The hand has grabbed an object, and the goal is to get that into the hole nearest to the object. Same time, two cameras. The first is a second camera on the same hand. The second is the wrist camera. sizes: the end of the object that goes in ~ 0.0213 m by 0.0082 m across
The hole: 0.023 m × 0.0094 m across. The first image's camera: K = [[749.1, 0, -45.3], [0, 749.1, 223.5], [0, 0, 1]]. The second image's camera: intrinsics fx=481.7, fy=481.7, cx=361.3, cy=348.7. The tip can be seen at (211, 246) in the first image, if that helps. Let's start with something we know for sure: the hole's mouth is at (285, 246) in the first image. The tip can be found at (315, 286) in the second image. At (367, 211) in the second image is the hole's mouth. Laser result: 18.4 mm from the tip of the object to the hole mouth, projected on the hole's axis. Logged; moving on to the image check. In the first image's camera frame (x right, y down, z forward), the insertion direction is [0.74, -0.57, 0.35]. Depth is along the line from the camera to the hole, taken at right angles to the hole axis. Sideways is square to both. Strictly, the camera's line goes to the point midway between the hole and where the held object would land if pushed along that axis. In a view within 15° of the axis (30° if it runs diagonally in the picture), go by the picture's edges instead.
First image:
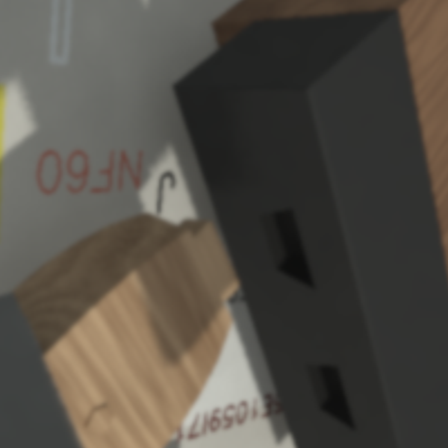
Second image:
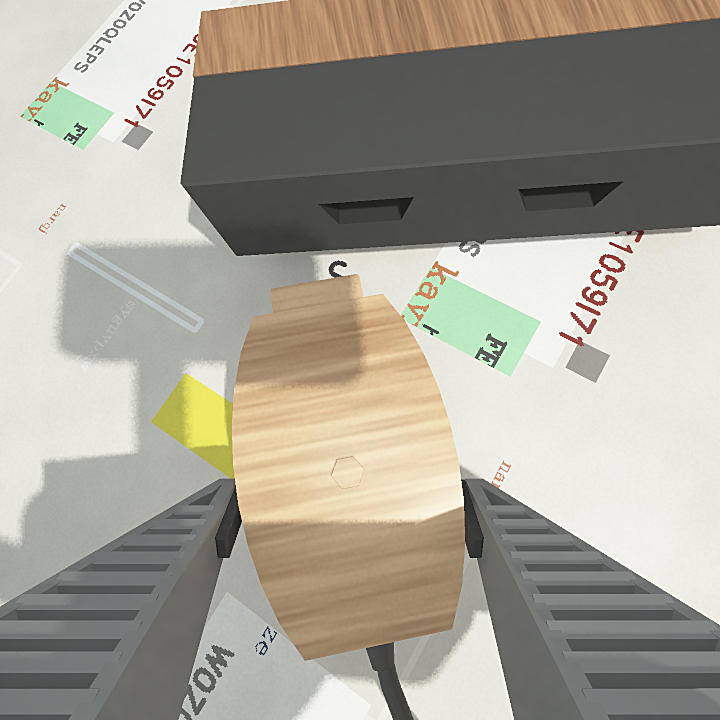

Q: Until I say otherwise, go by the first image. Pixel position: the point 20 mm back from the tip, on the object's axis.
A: (148, 312)

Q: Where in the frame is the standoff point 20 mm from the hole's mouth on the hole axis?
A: (231, 300)

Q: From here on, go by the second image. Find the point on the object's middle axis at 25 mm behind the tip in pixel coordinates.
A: (333, 387)

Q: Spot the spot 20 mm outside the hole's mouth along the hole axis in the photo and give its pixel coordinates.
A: (368, 285)

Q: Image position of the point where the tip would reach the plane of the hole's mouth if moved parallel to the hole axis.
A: (317, 220)

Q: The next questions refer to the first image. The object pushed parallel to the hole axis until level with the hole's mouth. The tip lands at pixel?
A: (262, 198)

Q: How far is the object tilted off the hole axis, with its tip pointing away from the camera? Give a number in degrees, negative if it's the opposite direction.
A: -12

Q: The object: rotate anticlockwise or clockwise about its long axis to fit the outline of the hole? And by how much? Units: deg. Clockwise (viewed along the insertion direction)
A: Anticlockwise, 7 degrees

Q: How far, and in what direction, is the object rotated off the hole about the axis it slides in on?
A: 7 degrees clockwise

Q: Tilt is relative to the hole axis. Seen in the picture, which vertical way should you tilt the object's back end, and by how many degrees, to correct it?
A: Up, 3°

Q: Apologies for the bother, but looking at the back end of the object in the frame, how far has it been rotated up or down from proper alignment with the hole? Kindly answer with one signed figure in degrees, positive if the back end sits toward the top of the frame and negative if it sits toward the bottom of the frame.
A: -3°

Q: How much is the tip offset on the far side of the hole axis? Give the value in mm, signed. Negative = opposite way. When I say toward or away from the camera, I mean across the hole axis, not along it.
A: -7.5

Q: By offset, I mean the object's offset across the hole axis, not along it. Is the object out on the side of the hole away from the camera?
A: No
